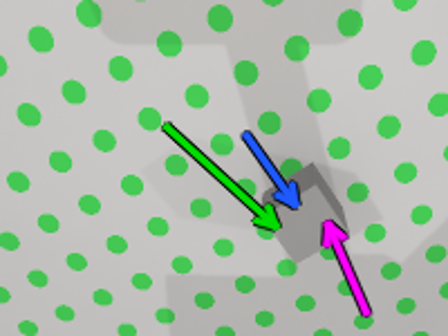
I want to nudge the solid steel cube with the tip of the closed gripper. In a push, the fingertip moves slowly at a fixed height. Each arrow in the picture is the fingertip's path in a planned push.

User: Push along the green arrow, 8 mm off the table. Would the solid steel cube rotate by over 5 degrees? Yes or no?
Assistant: Yes
